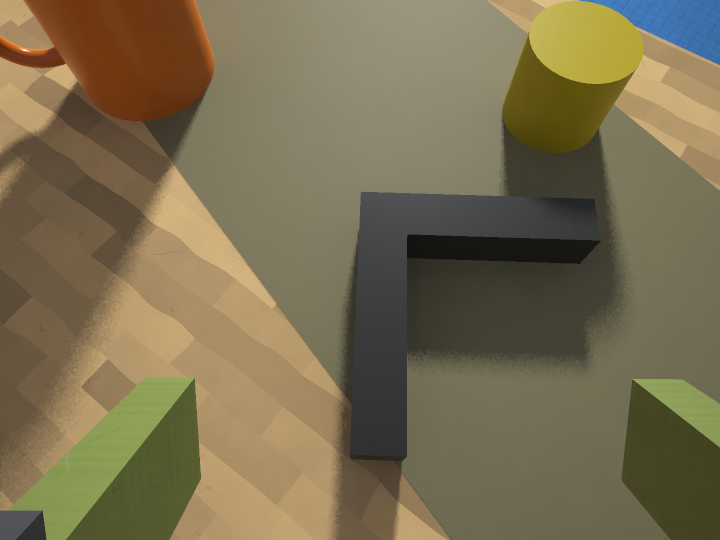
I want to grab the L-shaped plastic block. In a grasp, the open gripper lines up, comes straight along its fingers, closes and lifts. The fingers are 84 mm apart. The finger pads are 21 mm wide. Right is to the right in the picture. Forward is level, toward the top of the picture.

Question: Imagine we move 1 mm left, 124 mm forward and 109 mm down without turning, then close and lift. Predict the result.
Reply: A finger hits the L-shaped plastic block on the way in.

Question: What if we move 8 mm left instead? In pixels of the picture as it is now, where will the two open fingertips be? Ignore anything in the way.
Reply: (160, 425) and (582, 426)

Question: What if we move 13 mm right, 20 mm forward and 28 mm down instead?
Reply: (289, 362) and (607, 363)
